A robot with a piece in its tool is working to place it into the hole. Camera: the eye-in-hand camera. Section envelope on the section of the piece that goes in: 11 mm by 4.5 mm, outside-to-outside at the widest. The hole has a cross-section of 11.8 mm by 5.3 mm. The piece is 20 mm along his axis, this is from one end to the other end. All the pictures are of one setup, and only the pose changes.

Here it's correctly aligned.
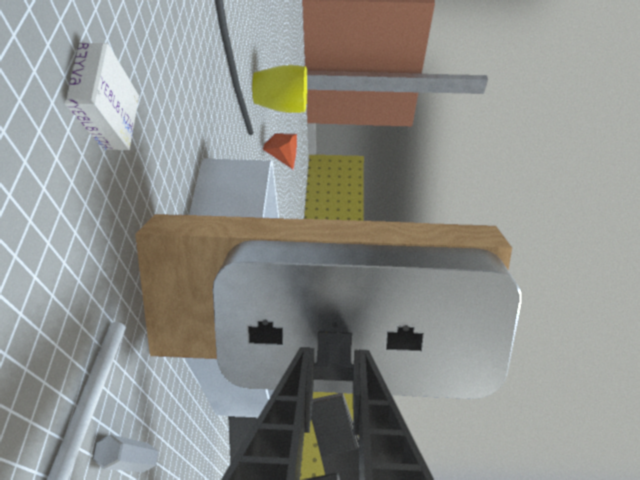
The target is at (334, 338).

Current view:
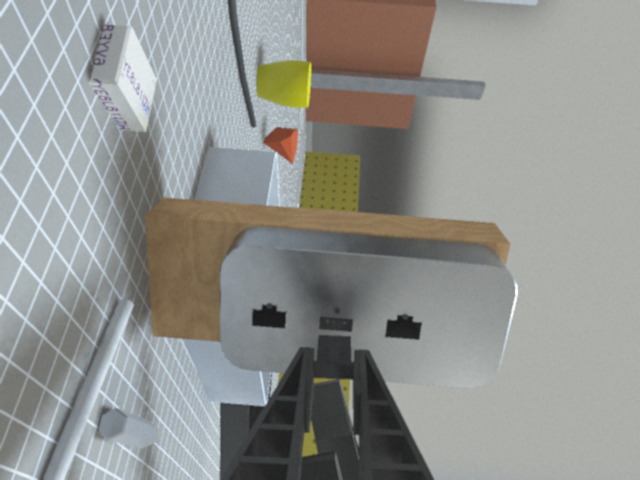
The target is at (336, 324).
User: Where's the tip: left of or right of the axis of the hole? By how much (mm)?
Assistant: Left, 0.3 mm
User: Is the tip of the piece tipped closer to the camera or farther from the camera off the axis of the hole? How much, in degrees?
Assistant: Farther, 5 degrees
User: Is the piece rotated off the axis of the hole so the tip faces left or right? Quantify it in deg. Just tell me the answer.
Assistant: 0 degrees
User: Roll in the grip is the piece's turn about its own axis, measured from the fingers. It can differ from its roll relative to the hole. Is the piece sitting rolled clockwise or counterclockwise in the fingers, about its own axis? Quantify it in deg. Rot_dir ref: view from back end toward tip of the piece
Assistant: 0 degrees
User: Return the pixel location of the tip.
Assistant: (334, 340)

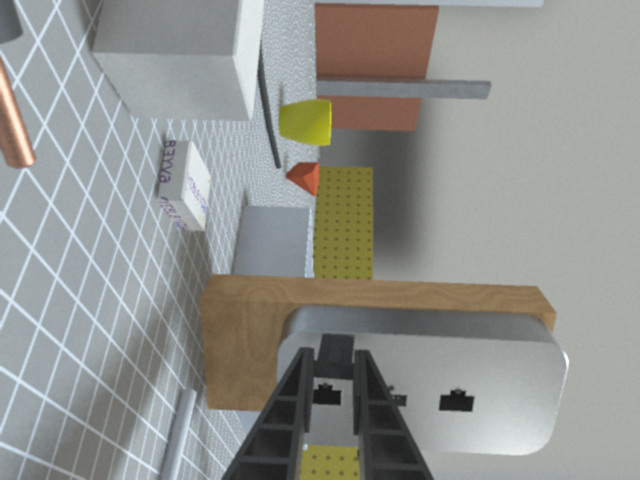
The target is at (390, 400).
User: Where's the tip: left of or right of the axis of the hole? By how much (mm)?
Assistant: Left, 17.2 mm
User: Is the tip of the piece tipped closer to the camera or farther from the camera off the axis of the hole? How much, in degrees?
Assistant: Farther, 5 degrees
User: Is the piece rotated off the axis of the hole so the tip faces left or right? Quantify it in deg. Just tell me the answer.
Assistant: Right, 3 degrees
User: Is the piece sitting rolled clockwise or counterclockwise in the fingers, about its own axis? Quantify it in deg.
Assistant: 0 degrees
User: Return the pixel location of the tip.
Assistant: (338, 340)

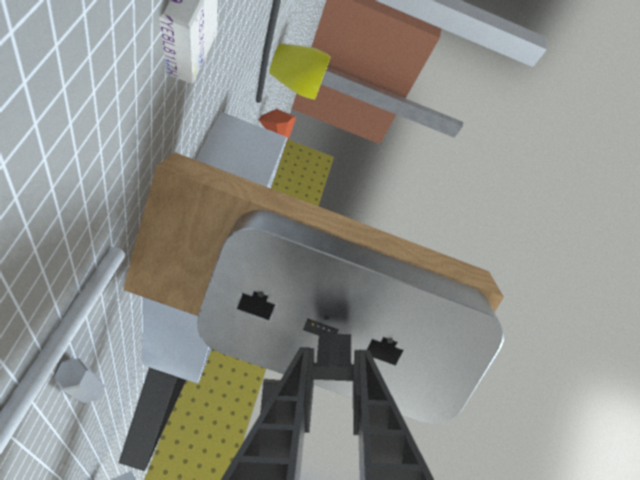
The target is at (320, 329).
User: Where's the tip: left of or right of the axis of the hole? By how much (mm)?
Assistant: Right, 5.0 mm
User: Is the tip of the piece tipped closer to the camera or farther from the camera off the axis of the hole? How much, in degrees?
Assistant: 0 degrees
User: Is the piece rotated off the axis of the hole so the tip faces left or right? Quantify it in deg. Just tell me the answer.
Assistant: 0 degrees
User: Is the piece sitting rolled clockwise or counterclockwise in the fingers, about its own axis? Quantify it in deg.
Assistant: 0 degrees
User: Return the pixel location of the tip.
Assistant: (334, 338)

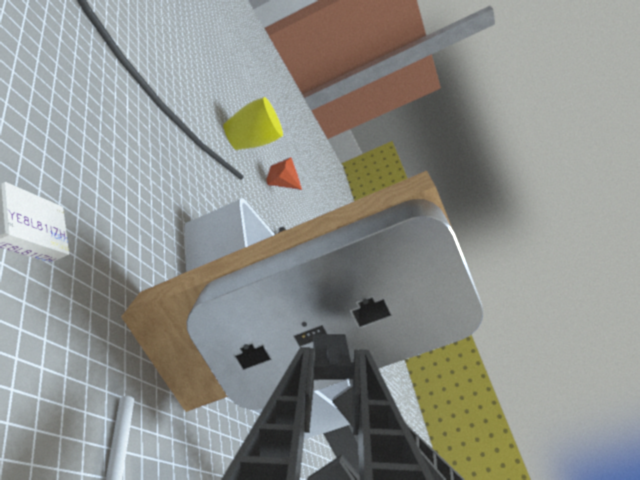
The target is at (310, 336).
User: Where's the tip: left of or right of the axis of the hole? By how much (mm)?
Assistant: Right, 6.5 mm
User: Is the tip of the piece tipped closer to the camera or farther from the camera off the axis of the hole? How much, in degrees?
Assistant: Farther, 2 degrees
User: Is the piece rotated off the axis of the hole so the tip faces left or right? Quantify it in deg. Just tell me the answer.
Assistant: Left, 6 degrees
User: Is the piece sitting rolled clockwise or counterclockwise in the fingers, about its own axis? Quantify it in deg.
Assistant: 0 degrees
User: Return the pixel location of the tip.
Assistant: (329, 339)

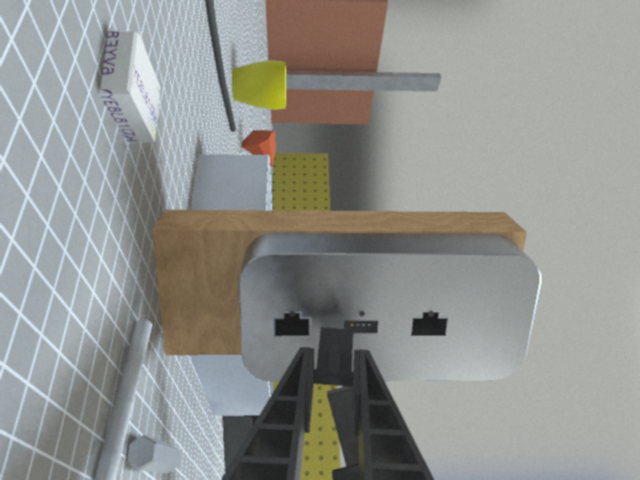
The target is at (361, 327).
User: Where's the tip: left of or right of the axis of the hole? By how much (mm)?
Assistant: Left, 8.4 mm
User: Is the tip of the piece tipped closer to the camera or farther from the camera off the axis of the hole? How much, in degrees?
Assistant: Closer, 15 degrees
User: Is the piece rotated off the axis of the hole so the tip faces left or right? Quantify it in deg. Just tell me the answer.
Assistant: Right, 10 degrees
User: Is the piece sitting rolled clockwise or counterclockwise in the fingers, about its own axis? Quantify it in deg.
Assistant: 0 degrees
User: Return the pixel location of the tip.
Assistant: (336, 332)

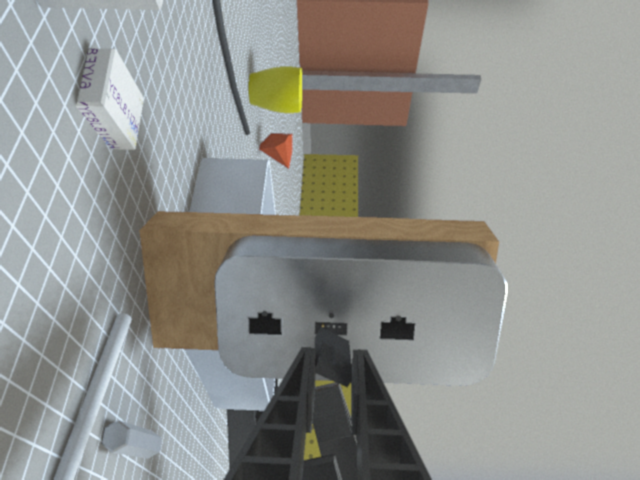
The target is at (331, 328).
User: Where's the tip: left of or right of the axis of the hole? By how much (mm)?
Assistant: Right, 0.4 mm
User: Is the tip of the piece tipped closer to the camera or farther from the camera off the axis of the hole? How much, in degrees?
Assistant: 0 degrees
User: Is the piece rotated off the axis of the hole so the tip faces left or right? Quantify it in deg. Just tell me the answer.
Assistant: Left, 3 degrees
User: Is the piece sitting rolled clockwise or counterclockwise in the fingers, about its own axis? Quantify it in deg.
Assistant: Clockwise, 28 degrees
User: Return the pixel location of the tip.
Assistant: (332, 338)

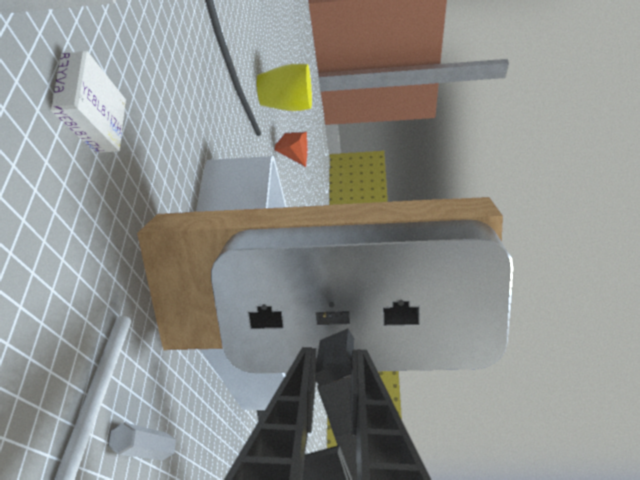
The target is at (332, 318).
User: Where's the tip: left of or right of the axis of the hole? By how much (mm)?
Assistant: Right, 2.1 mm
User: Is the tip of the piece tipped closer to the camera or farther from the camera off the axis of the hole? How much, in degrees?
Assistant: 0 degrees
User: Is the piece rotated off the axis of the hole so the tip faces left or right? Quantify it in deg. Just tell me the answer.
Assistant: Right, 1 degree
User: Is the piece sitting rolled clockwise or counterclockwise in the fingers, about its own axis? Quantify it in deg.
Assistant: Counterclockwise, 30 degrees
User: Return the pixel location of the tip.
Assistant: (336, 338)
